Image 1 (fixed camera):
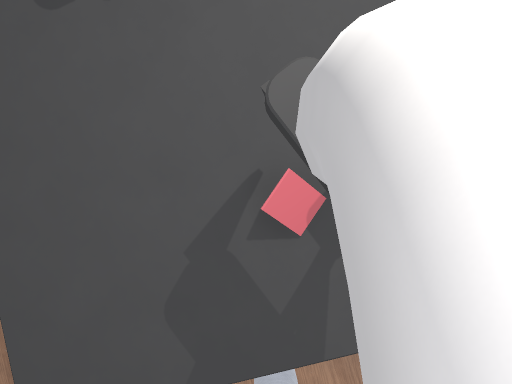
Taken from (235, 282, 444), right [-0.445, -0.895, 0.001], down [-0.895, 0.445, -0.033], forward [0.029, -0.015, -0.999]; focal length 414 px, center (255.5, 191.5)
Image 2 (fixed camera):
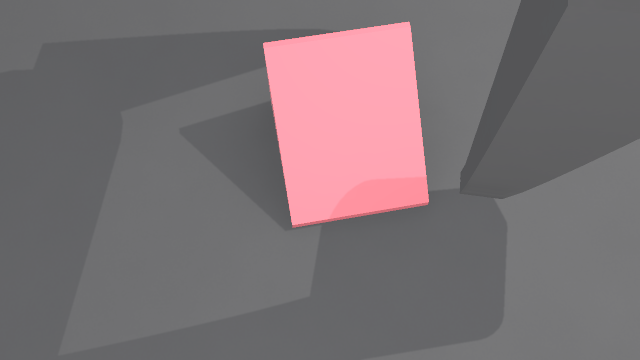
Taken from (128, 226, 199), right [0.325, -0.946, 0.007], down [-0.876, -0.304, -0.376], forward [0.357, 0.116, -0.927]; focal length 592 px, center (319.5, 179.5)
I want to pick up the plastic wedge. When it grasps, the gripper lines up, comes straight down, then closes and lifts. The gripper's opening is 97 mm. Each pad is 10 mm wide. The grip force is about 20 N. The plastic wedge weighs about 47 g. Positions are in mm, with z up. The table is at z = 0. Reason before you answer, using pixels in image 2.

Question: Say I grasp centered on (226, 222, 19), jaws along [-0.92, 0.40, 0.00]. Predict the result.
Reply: Open fingertips: (322, 229) and (502, 40)
Their height above the table: 19 mm
Way in: clear.
The fingers overlap it by 3 mm from their tips.
They meet a corner or a slope.
That's too steep for friction to hold.
Answer: It slips out of the fingers as they lift.
